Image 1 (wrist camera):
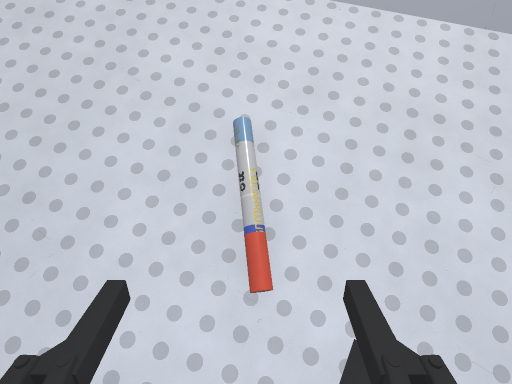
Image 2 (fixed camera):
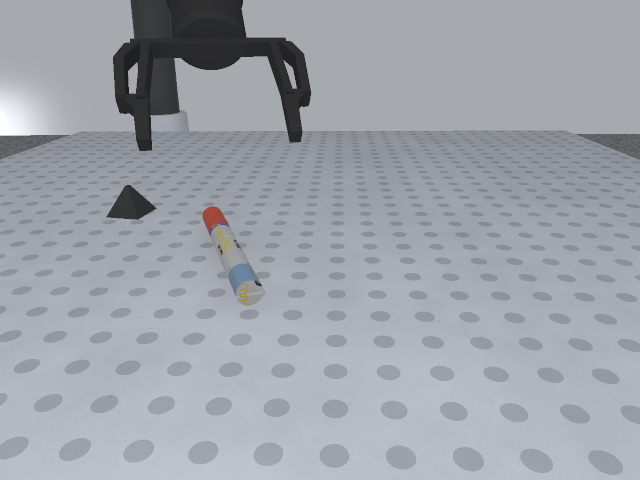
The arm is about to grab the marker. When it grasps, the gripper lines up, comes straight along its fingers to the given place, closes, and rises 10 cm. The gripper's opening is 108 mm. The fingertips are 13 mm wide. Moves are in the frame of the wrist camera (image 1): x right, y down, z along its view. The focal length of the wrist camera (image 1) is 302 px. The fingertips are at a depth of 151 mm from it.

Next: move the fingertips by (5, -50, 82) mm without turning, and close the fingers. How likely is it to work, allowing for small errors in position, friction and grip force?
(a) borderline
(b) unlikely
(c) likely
c

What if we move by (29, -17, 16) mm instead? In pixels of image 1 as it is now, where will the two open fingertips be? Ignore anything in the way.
(193, 249) and (388, 249)

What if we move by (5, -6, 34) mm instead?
(159, 262) and (335, 262)

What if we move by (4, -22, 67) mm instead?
(173, 229) and (323, 229)

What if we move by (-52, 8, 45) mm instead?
(78, 280) and (244, 280)
